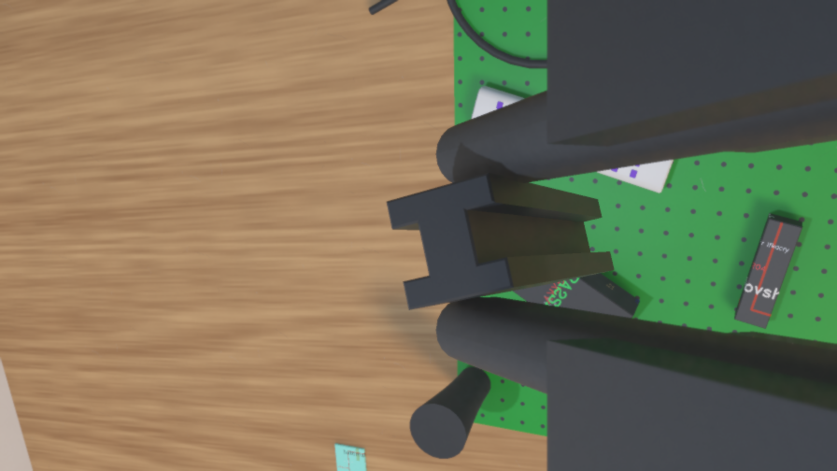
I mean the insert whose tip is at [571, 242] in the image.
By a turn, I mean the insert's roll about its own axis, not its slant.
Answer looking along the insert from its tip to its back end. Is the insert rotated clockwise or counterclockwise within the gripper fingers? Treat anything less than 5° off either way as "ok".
Clockwise
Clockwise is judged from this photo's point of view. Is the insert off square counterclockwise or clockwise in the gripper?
Counterclockwise
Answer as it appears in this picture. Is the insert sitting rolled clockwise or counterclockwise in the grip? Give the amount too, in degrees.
Counterclockwise, 13.0°
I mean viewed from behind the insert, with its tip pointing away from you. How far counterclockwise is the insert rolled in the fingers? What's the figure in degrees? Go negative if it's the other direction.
13.0
